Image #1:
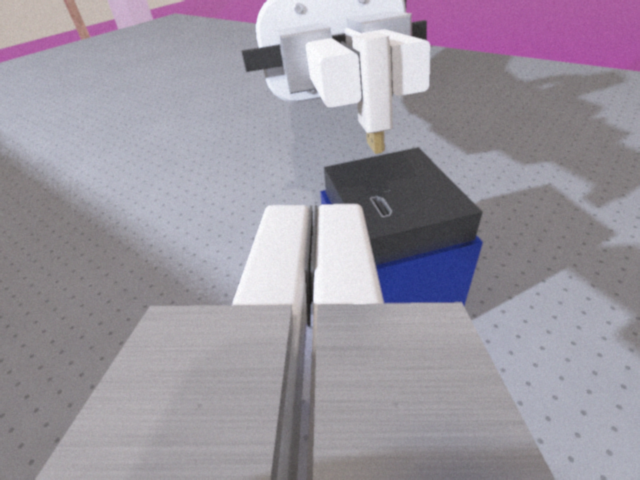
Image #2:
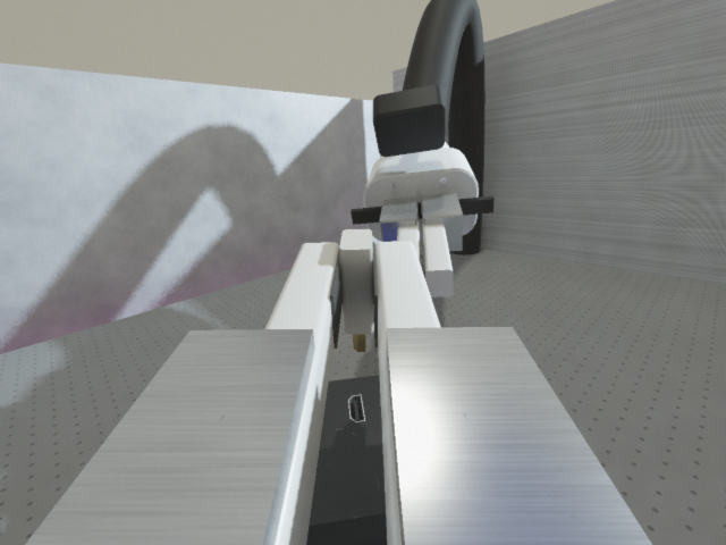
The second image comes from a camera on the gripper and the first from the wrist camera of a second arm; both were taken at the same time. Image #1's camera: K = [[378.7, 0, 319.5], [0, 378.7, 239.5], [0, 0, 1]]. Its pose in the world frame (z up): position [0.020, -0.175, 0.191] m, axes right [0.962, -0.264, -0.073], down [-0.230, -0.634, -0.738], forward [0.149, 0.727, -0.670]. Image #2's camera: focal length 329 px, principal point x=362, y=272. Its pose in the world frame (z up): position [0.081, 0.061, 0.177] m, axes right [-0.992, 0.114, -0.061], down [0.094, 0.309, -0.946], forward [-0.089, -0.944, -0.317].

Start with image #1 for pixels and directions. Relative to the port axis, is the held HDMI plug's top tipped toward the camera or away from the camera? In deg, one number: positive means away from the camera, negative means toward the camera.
+8.0
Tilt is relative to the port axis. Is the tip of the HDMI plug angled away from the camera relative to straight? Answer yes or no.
no
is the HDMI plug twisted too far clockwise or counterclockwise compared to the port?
clockwise
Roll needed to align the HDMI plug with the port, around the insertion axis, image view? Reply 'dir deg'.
ccw 7.5
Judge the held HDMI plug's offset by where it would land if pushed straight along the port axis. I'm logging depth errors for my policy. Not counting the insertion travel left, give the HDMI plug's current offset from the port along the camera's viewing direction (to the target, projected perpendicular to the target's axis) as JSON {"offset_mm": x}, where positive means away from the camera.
{"offset_mm": -1.3}
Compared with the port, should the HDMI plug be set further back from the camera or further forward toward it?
Further back
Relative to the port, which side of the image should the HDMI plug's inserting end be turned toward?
Left
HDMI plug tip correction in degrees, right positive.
-4.7
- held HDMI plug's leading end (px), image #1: x=376, y=147
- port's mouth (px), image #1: x=381, y=205
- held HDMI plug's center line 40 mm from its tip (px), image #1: x=370, y=36
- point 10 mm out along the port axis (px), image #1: x=382, y=187
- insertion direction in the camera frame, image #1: [0.07, 0.74, 0.67]
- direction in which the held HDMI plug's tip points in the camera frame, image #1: [0.13, 0.83, 0.55]
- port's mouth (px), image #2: x=356, y=408
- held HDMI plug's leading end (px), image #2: x=359, y=339
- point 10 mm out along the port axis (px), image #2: x=354, y=387
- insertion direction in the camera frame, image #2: [0.06, 0.95, 0.32]
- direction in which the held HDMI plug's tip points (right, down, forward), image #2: [0.02, 0.89, 0.46]
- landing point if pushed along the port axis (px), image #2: x=364, y=406
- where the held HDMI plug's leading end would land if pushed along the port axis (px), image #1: x=374, y=207
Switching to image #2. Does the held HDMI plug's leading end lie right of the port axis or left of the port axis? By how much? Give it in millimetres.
right, 3.4 mm
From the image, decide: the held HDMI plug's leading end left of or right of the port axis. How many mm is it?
right, 3.4 mm
